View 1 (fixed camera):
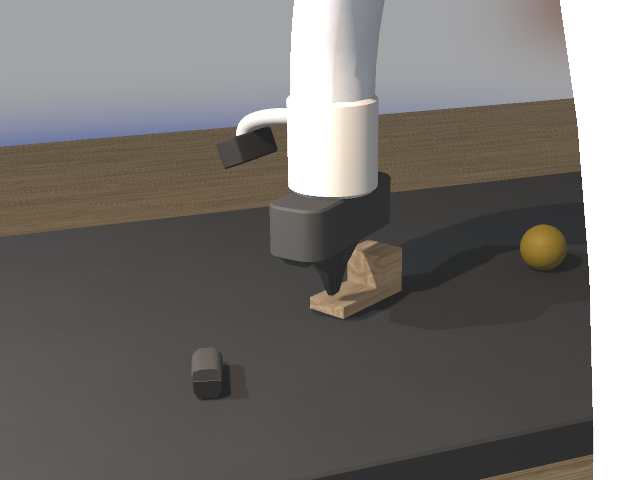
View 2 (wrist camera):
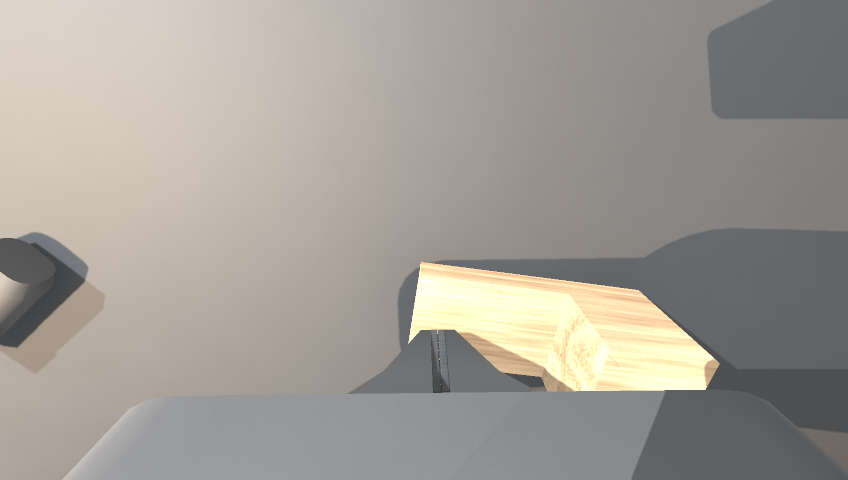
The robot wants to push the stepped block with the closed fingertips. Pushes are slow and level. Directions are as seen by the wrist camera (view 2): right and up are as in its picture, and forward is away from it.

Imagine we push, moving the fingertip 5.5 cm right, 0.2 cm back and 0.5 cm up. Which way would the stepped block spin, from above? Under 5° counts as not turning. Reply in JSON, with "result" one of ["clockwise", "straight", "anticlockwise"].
{"result": "clockwise"}

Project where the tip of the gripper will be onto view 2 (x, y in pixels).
(599, 320)

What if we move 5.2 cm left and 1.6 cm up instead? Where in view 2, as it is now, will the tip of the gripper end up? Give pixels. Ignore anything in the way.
(288, 287)
